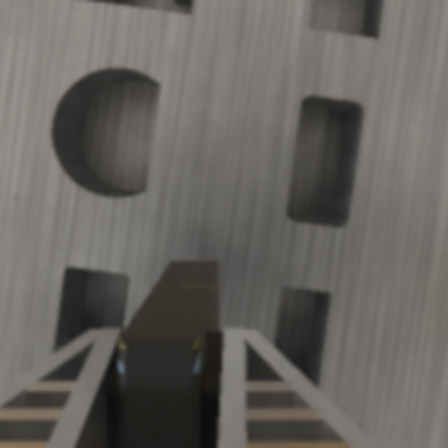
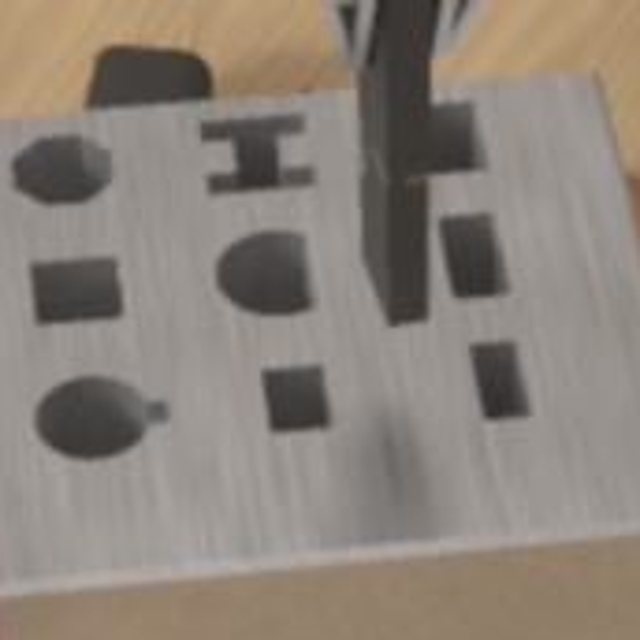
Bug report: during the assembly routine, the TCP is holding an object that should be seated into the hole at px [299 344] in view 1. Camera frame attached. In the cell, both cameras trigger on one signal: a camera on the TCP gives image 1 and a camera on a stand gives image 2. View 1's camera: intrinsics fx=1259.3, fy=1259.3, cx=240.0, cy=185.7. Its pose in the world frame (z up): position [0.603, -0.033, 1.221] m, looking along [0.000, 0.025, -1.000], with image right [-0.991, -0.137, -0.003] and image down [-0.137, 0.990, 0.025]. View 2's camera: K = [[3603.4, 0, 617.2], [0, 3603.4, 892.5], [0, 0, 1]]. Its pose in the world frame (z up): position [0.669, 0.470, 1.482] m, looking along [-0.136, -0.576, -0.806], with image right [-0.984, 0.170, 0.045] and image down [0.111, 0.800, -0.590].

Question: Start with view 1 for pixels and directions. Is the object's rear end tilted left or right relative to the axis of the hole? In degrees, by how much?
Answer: 0°
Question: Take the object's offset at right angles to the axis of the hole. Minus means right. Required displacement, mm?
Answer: -18 mm
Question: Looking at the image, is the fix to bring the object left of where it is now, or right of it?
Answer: The fix is to bring it right.
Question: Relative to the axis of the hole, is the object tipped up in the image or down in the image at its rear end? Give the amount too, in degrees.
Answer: 0°
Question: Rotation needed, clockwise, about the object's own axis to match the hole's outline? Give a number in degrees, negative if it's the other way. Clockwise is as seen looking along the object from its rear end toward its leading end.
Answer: 8
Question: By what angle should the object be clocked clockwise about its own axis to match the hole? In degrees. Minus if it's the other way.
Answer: 8
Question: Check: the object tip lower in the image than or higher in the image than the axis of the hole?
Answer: higher
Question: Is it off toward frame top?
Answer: Yes
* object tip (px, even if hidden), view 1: [195, 318]
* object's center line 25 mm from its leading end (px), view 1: [187, 341]
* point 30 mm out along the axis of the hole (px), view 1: [308, 372]
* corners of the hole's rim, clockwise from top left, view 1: [282, 285], [332, 292], [316, 402], [267, 395]
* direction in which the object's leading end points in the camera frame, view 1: [0.01, -0.03, 1.00]
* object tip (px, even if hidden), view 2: [395, 290]
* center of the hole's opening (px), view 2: [499, 380]
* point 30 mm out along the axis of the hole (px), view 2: [503, 263]
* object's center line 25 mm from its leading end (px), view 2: [394, 189]
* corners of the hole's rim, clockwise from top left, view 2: [468, 343], [515, 339], [532, 416], [484, 421]
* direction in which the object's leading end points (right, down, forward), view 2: [-0.04, 0.58, 0.81]
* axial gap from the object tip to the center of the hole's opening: 21 mm
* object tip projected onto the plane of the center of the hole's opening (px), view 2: [395, 370]
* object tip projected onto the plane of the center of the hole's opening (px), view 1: [199, 303]
